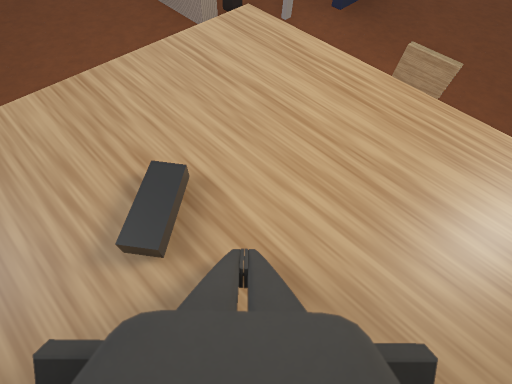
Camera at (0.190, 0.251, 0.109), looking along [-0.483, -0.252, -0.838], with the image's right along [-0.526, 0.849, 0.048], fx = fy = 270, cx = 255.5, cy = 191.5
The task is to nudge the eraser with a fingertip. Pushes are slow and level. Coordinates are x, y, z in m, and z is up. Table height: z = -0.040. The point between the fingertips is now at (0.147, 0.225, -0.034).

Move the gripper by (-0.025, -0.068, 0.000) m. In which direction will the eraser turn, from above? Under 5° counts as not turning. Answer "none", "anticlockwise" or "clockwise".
anticlockwise

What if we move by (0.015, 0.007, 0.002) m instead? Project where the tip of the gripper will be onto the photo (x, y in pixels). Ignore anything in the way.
(239, 287)

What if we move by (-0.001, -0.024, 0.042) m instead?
(201, 194)
